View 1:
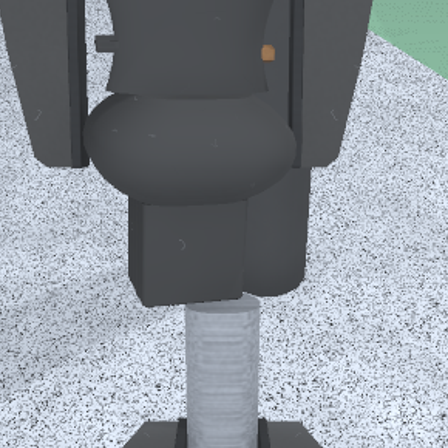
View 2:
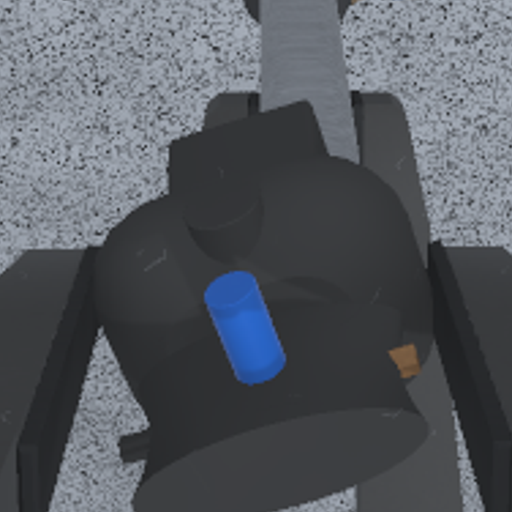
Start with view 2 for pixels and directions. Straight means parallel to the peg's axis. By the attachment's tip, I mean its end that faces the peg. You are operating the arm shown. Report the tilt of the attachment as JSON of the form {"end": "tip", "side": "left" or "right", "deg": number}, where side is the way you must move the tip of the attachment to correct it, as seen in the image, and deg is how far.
{"end": "tip", "side": "right", "deg": 2}

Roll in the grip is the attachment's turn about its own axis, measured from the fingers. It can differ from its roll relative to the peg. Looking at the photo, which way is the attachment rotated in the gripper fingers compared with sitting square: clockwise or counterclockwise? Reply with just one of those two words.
counterclockwise

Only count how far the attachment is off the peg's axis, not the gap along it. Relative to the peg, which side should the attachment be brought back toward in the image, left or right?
Right

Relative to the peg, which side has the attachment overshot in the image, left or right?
Left

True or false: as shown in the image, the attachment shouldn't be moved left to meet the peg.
True

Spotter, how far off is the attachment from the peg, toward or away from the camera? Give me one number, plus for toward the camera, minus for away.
+4.9 mm

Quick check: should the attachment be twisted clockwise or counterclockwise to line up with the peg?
clockwise

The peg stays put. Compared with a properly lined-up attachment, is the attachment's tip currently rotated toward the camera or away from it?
The tip is rotated 3° toward the camera.

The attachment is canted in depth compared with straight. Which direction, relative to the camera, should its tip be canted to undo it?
Away from the camera
